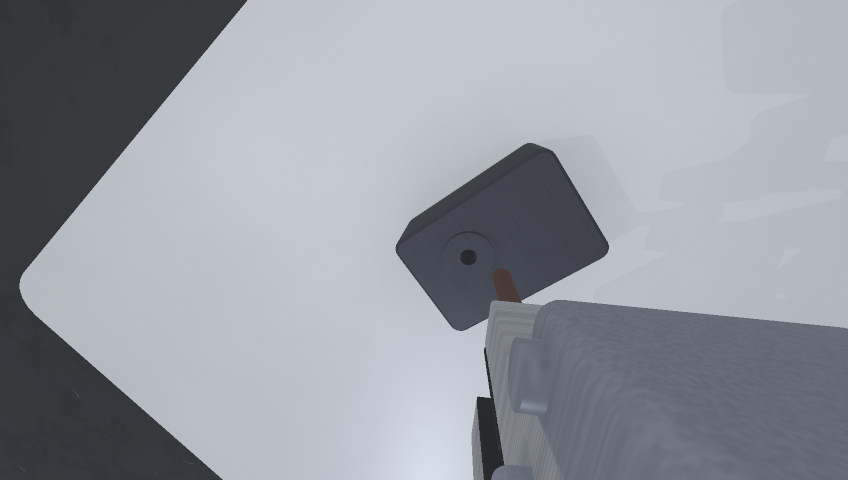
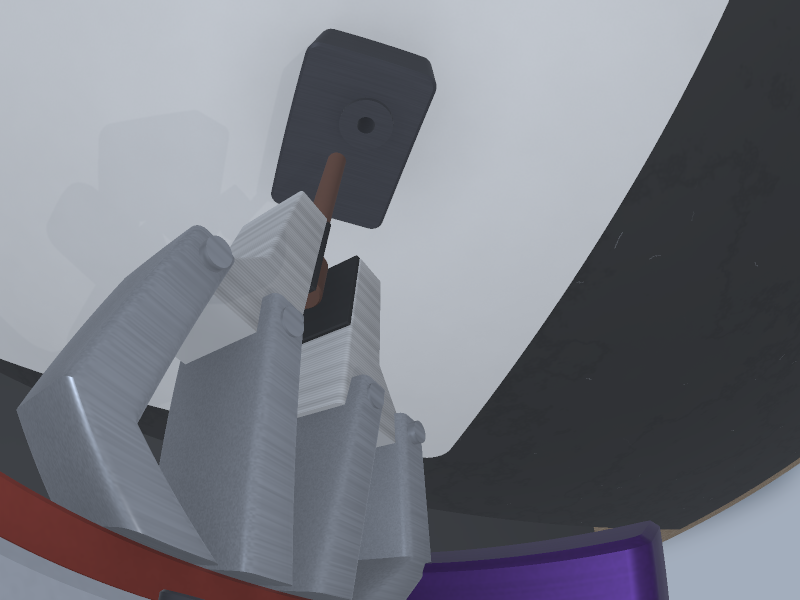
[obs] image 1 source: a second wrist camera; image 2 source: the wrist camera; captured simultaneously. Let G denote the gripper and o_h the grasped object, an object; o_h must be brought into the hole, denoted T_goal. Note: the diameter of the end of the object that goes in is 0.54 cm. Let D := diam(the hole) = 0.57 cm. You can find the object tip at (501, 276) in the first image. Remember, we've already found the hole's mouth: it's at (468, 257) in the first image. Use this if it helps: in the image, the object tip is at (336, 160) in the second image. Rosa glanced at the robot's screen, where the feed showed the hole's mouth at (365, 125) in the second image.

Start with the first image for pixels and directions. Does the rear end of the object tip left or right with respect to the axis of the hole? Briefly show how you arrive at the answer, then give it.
Tip at (501, 276)
10 mm back along its center line: (506, 292)
If it were straight, that would be at (504, 292)
The difference has a component of 2.0 px right
At about 3.85 px/mm, that's 2.0 / 3.85 = 0.5 mm
Its rear end leans asin(0.5 / 10) = 3° that way, so its tip points left
Final answer: right
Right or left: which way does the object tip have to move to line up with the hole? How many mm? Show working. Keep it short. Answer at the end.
Tip at (501, 276), hole at (468, 257)
Gap along the axis ≈ 14.4 mm
Pushed straight in, it lands at (497, 258)
Its miss has a component of 28.9 px right
Scale that way ≈ 3.05 px/mm
Offset = 28.9 / 3.05 = 9.5 mm
Final answer: 9.5 mm left
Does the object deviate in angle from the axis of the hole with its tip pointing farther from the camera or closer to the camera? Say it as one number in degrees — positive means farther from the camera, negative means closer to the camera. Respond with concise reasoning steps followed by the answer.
Tip at (501, 276)
10 mm back along its center line: (506, 292)
If it were straight, that would be at (504, 292)
The difference has a component of 0.6 px closer to the camera
At about 3.38 px/mm, that's 0.6 / 3.38 = 0.2 mm
Its rear end leans asin(0.2 / 10) = 1° that way, so its tip points farther from the camera
Final answer: 1
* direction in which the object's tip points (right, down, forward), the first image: [0.07, -0.30, 0.95]
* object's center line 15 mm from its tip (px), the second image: (329, 186)
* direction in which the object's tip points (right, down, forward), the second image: [0.03, -0.71, 0.70]
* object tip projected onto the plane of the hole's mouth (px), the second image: (342, 141)
